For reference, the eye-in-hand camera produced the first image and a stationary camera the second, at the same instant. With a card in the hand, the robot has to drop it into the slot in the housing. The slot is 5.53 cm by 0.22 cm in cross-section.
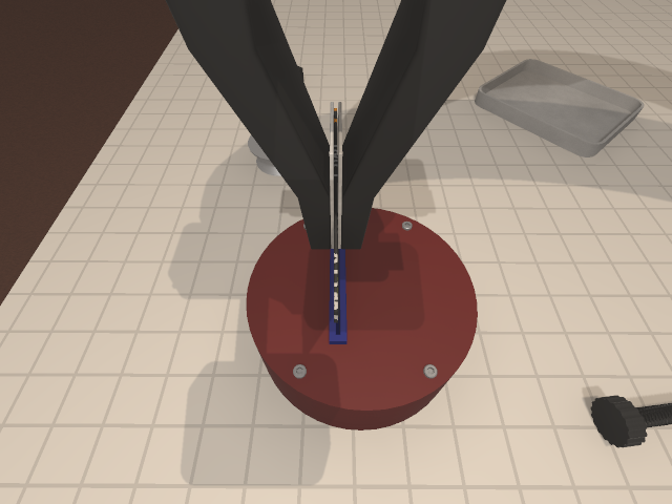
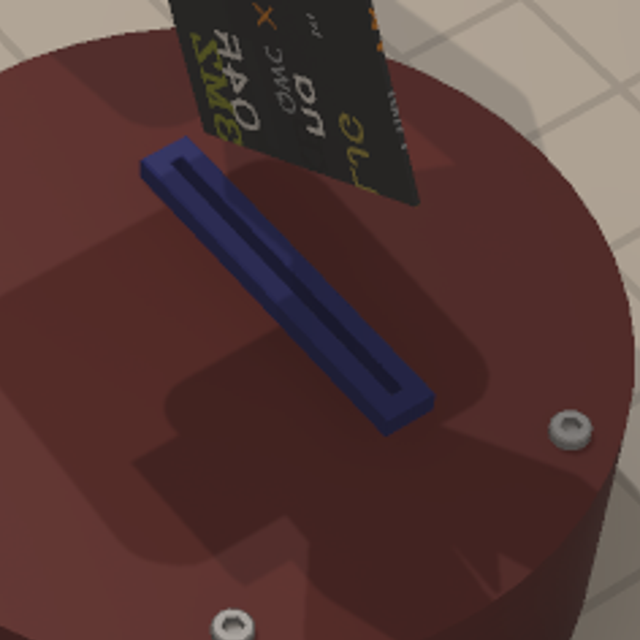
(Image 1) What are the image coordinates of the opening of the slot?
[337, 286]
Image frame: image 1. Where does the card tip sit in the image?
[337, 253]
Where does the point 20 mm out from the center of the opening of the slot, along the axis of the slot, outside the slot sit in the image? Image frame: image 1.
[338, 265]
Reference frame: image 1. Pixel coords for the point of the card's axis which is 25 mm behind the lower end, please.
[337, 246]
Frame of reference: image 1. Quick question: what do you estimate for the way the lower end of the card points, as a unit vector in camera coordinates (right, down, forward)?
[0.01, 0.13, 0.99]
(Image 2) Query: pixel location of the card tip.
[307, 168]
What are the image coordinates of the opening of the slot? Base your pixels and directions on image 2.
[284, 272]
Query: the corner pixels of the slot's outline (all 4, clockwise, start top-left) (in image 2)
[171, 163], [182, 157], [402, 386], [390, 393]
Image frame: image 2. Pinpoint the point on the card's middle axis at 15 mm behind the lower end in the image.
[282, 71]
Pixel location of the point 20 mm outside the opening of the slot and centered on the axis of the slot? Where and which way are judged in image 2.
[292, 181]
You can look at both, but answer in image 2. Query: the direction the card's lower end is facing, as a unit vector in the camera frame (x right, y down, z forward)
[0.28, 0.80, 0.54]
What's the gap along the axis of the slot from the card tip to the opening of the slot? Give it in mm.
25.4 mm
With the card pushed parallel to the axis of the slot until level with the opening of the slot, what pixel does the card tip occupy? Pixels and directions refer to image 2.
[297, 284]
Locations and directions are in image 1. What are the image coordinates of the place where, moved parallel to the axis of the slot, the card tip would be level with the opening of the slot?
[337, 281]
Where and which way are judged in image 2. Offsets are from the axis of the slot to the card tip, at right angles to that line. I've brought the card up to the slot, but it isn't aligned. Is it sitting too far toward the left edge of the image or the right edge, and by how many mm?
The right edge, 2.1 mm
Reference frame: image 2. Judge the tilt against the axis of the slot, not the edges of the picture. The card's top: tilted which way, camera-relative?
Away from the camera.
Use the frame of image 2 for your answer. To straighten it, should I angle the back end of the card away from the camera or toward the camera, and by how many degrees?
Toward the camera, 24 degrees
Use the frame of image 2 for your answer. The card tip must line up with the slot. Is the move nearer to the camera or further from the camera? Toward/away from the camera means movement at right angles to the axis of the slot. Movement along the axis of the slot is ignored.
Further
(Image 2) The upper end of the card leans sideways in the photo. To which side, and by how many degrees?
Left, 18°
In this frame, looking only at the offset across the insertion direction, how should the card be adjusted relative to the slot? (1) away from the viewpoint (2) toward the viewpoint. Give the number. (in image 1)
2
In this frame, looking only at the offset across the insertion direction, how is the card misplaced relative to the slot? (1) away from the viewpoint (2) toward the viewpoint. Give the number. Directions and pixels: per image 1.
1
